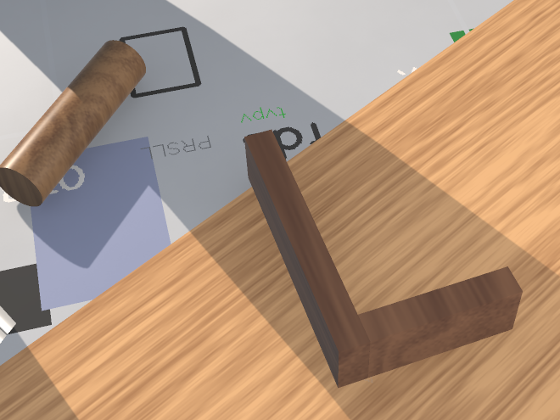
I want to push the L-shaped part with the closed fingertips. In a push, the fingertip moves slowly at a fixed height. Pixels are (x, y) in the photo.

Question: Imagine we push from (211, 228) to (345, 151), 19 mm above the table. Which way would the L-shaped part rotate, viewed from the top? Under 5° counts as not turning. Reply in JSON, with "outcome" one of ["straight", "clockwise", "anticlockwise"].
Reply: {"outcome": "clockwise"}
